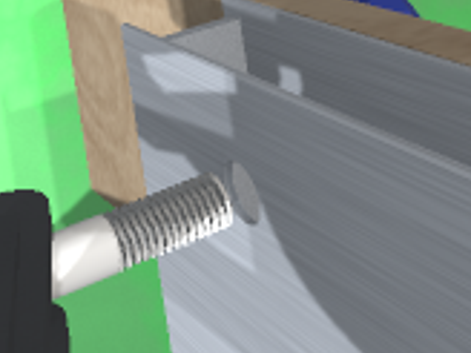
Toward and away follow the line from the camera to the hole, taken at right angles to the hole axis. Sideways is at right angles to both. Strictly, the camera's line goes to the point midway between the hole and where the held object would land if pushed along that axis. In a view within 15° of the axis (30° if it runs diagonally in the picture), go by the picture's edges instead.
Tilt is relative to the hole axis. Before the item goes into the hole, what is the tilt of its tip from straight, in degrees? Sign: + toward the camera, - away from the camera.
+3.4°
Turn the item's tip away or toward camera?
away
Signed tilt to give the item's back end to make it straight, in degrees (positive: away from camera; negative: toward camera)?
-3.4°
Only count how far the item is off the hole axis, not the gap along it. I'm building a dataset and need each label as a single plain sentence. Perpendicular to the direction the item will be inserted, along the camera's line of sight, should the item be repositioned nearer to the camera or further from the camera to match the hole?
It should be repositioned nearer to the camera.
